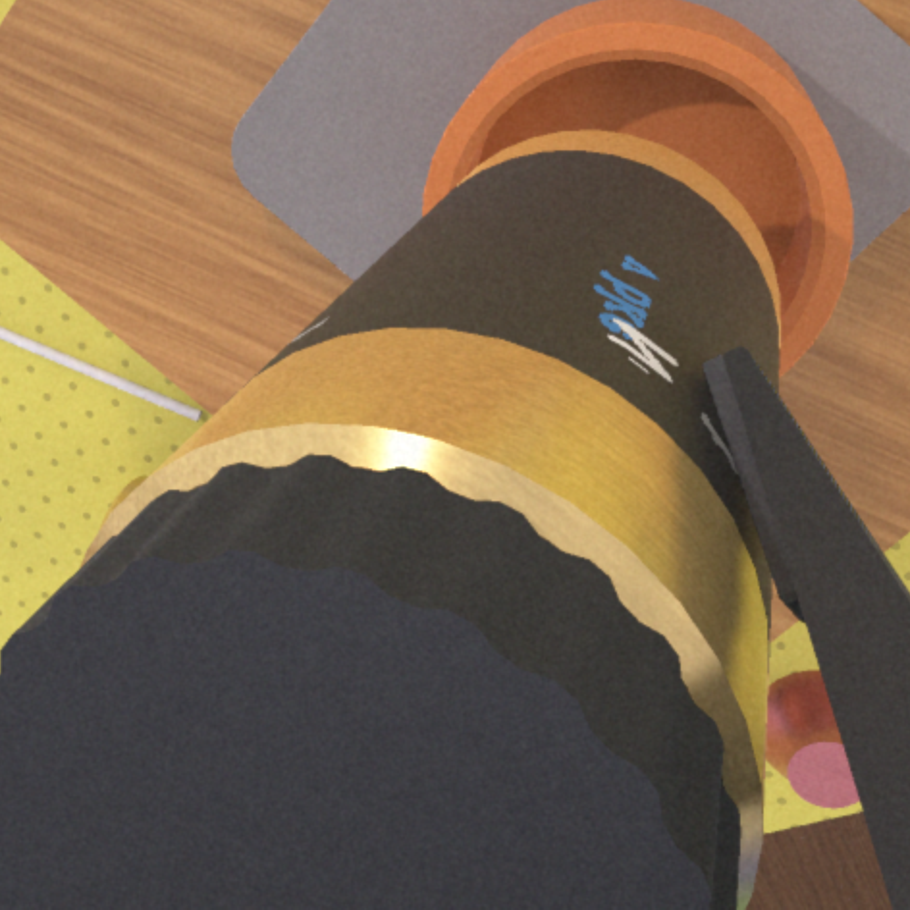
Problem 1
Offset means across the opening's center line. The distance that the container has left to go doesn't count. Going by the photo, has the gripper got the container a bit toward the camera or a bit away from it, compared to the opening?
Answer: A bit away from the camera, 3 mm.

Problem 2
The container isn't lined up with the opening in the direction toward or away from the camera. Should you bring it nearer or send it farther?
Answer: Nearer

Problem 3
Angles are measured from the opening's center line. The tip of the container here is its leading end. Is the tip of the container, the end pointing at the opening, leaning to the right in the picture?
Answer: Yes

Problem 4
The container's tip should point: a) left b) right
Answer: a

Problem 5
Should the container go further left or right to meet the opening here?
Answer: right

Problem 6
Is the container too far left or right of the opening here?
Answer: left
